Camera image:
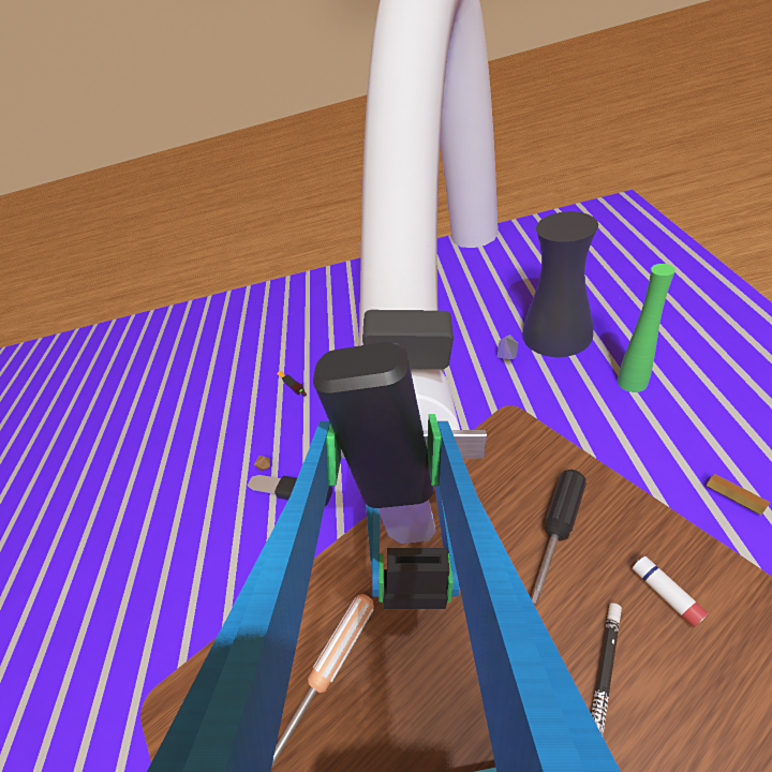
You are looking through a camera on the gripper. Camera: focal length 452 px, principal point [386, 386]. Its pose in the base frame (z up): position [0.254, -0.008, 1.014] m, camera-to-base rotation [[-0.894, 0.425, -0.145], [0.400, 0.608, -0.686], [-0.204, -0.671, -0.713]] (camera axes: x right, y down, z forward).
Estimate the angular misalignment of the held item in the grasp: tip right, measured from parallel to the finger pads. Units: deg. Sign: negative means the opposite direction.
11
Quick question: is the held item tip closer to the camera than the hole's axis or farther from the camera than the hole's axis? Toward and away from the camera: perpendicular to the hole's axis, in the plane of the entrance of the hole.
Closer
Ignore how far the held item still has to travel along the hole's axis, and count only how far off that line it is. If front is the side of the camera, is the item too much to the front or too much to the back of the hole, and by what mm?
Too much to the front, 4.6 mm.
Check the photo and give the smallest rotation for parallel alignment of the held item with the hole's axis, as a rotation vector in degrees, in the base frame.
[-3, -11, 0]
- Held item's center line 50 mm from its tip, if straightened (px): [422, 460]
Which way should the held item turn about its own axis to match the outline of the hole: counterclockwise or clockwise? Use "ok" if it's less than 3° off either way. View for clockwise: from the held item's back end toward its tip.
ok
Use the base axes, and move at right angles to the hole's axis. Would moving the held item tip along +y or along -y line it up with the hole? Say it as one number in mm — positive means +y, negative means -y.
-2.9
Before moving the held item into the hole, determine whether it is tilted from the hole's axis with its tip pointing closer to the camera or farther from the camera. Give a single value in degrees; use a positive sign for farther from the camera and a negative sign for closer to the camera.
3
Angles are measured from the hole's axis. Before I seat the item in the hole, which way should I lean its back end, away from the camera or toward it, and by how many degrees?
Away from the camera, by 3 degrees.
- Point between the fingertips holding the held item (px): [384, 436]
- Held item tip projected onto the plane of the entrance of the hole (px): [412, 569]
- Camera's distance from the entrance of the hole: 20.4 cm
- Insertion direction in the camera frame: [0.00, 0.72, 0.69]
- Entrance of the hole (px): [417, 559]
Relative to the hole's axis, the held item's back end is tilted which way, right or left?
Left
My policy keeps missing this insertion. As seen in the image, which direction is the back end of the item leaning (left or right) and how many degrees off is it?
Left, 11 degrees
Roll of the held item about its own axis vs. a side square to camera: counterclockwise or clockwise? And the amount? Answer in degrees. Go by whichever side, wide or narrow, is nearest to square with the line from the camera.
Clockwise, 14°
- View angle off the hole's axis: 26°
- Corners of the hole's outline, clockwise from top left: [396, 555], [439, 555], [440, 562], [396, 562]
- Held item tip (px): [414, 541]
